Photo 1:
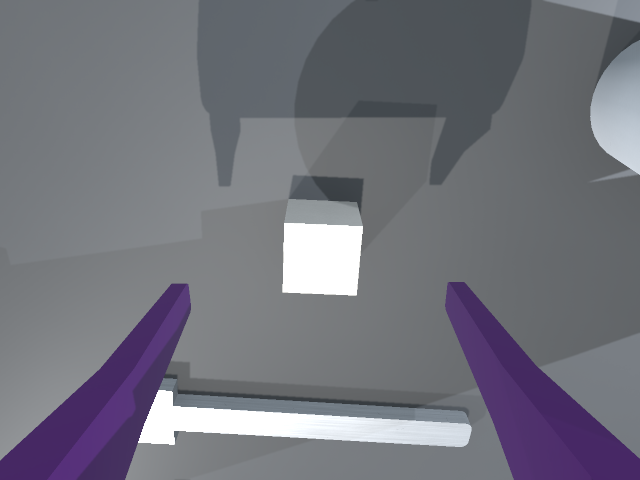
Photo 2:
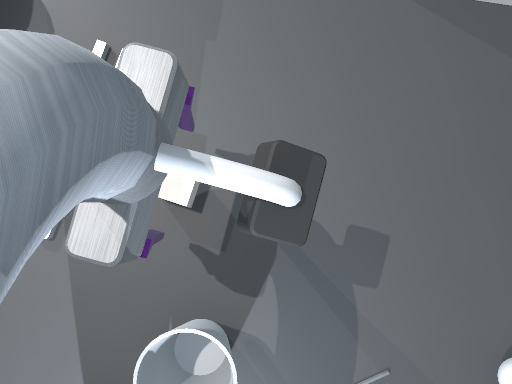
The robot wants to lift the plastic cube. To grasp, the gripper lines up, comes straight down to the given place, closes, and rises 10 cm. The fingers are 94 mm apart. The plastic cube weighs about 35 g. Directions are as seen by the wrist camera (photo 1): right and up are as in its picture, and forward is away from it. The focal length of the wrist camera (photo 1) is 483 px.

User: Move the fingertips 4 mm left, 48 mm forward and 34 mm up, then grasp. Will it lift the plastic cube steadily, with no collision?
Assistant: Yes.

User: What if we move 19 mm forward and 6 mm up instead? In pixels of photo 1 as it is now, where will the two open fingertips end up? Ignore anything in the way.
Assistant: (202, 275) and (434, 273)

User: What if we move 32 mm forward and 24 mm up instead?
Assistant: (209, 232) and (426, 231)
